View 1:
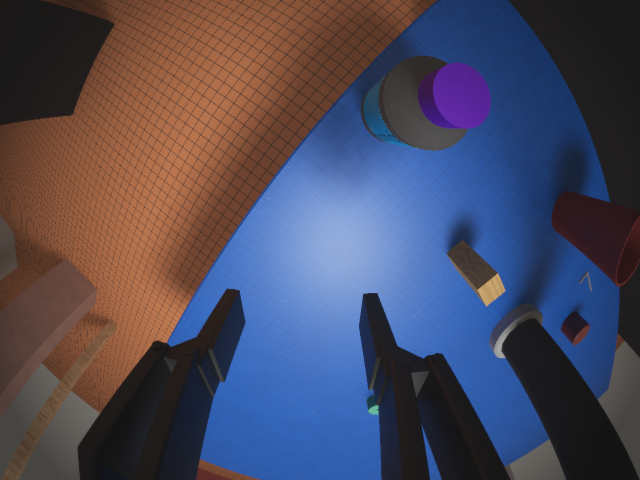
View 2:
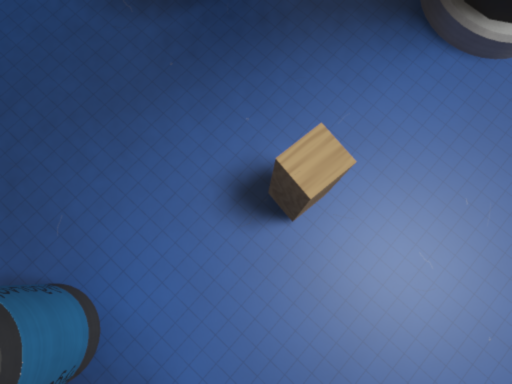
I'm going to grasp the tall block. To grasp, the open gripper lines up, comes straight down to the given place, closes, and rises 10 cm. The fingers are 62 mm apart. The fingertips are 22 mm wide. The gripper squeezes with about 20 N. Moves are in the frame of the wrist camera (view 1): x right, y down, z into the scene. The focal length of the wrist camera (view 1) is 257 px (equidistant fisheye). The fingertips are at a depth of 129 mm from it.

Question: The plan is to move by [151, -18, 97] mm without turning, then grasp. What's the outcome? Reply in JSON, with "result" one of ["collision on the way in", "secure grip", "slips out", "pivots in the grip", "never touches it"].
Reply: {"result": "secure grip"}

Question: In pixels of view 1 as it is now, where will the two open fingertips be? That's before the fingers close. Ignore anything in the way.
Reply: [436, 258] and [487, 258]
